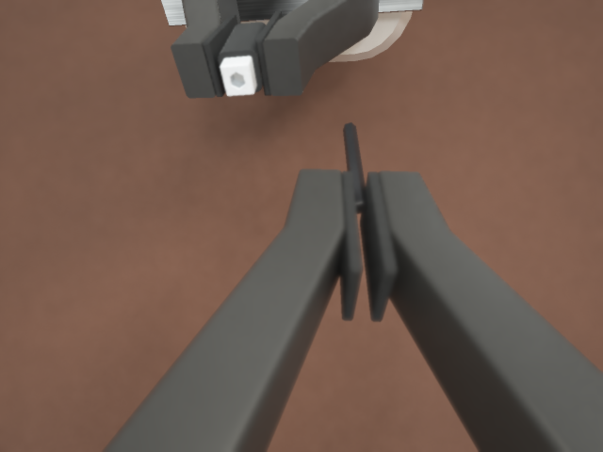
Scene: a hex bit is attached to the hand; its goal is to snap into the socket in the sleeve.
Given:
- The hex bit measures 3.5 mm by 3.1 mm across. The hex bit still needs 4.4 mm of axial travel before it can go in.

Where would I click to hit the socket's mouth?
(237, 80)
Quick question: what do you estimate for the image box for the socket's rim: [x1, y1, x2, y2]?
[230, 73, 244, 88]
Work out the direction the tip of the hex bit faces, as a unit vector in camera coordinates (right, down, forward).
[0.03, -0.72, 0.70]
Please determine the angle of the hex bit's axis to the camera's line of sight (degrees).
31 degrees
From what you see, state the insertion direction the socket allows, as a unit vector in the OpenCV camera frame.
[0.03, -0.70, 0.71]
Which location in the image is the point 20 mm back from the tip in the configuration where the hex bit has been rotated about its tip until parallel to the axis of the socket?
(355, 172)
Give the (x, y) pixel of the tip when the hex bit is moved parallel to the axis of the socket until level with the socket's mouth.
(348, 119)
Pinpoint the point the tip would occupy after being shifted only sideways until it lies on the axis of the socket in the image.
(234, 88)
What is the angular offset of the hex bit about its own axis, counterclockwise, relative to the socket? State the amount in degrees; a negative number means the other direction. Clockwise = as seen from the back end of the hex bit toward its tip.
-16
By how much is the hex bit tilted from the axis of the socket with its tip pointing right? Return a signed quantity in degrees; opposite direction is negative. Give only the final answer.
0
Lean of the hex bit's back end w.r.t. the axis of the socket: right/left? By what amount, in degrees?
0 degrees
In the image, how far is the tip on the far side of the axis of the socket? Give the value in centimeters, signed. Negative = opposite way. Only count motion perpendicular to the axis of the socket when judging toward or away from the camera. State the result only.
0.7
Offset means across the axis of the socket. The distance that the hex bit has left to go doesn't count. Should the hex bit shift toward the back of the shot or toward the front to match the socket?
Toward the front
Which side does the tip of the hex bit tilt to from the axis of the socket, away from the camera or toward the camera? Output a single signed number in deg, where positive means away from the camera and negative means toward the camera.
-1
